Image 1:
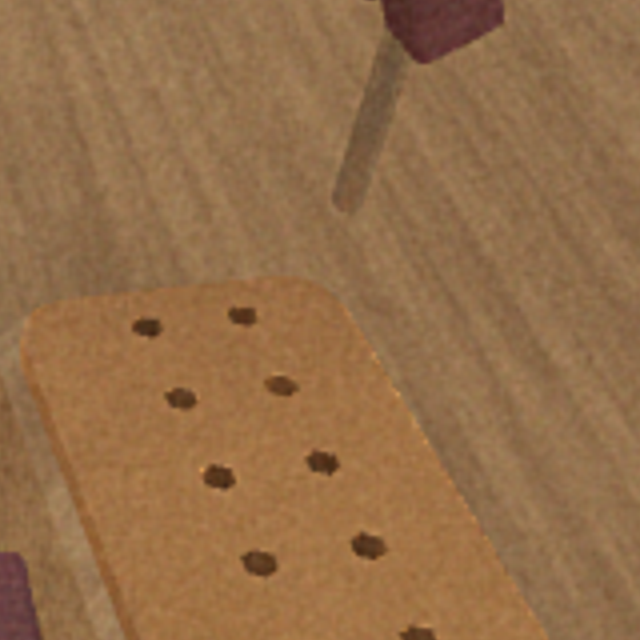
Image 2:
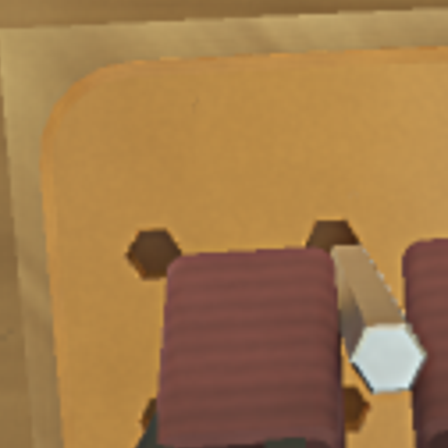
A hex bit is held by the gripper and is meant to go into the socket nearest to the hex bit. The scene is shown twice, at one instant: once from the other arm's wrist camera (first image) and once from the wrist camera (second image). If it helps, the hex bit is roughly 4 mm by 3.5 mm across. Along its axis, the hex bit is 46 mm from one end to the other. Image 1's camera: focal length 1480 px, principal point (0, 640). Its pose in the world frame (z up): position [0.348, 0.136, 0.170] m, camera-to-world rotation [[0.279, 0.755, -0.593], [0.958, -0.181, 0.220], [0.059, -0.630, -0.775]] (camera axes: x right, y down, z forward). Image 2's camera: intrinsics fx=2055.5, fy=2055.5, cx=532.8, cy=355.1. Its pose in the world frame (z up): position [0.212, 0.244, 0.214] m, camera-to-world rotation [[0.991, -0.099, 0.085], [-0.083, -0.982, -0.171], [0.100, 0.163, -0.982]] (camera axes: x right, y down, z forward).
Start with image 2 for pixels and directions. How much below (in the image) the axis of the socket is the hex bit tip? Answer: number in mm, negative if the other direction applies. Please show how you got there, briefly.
Leading end at (349, 268), socket at (332, 244)
Gap along the axis ≈ 29.7 mm
Pushed straight in, it lands at (345, 227)
Its miss has a component of 17.2 px toward the top of the picture
Scale that way ≈ 11.47 px/mm
Offset = 17.2 / 11.47 = 1.5 mm
So: -1.5
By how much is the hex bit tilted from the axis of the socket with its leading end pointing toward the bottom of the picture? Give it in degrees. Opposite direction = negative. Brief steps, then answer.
Leading end at (349, 268)
30 mm back along its center line: (371, 319)
If it were straight, that would be at (355, 330)
The difference has a component of 10.7 px toward the top of the picture
At about 16.95 px/mm, that's 10.7 / 16.95 = 0.6 mm
Its tail end leans asin(0.6 / 30) = 1° that way, so its leading end points toward the bottom of the picture
So: 1
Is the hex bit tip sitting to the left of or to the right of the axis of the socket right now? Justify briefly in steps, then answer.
Leading end at (349, 268), socket at (332, 244)
Gap along the axis ≈ 29.7 mm
Pushed straight in, it lands at (345, 227)
Its miss has a component of 12.7 px to the right
Scale that way ≈ 11.56 px/mm
Offset = 12.7 / 11.56 = 1.1 mm
So: Right
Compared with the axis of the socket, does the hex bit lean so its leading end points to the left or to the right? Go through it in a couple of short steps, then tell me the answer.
Leading end at (349, 268)
30 mm back along its center line: (371, 319)
If it were straight, that would be at (355, 330)
The difference has a component of 16.0 px to the right
At about 17.2 px/mm, that's 16.0 / 17.2 = 0.9 mm
Its tail end leans asin(0.9 / 30) = 2° that way, so its leading end points to the left
So: Left
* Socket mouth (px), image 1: (281, 384)
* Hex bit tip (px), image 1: (346, 205)
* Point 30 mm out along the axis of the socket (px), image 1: (332, 198)
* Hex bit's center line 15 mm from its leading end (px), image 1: (381, 95)
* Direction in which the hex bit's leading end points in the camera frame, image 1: [-0.09, 0.61, 0.79]
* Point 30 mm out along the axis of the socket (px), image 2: (334, 289)
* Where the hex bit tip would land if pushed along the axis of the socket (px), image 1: (294, 389)
